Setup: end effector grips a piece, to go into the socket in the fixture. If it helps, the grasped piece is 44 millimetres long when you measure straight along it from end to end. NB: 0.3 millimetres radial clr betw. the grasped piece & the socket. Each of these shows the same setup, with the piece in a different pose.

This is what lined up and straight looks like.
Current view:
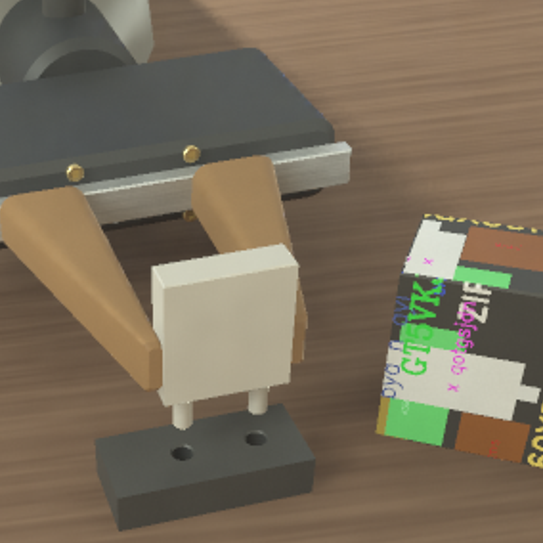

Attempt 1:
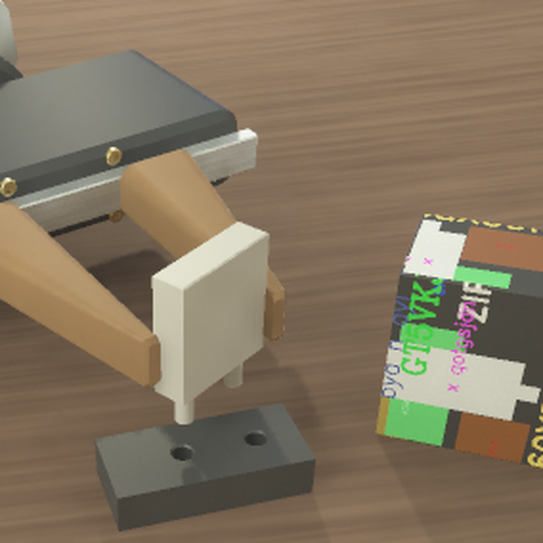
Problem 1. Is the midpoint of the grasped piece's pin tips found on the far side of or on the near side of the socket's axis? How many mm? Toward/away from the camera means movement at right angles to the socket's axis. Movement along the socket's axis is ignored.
10.0 mm to the far side

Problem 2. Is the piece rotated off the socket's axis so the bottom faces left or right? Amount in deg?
0 deg

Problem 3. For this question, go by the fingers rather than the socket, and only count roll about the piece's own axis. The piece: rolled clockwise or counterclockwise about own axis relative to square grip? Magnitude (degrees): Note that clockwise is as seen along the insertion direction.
19 deg counterclockwise

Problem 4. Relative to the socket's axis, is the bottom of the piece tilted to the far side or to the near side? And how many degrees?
0 deg
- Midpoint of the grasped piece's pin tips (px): (208, 402)
